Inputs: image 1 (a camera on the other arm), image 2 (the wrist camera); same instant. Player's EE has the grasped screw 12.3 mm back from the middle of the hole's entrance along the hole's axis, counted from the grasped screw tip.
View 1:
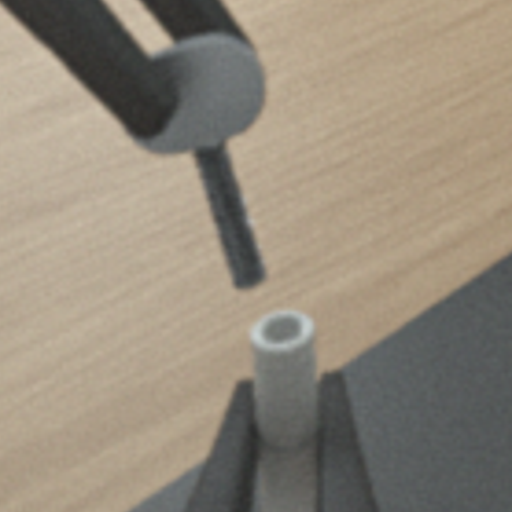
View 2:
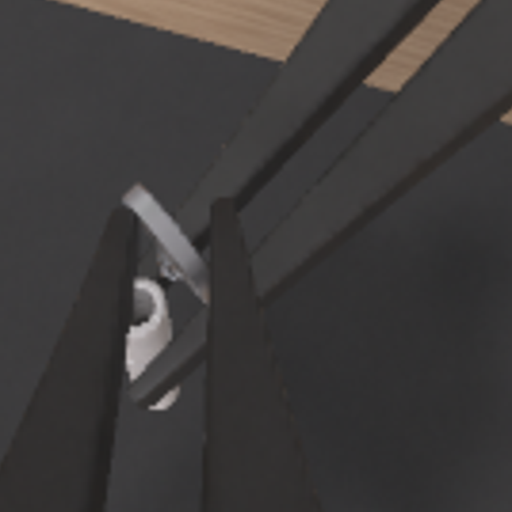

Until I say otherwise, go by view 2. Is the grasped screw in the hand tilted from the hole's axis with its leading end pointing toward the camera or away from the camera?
away
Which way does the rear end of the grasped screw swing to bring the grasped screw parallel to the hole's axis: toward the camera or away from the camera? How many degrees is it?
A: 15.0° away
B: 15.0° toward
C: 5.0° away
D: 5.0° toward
A
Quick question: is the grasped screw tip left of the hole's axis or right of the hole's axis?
right
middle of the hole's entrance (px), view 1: (282, 328)
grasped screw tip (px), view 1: (251, 281)
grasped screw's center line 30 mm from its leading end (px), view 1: (187, 78)
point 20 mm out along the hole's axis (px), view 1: (273, 203)
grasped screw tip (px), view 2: (174, 263)
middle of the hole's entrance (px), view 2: (138, 306)
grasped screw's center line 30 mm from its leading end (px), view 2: (173, 242)
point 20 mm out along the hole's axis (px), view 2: (127, 262)
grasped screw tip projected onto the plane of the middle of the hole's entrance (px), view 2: (179, 290)
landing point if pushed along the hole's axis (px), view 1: (257, 360)
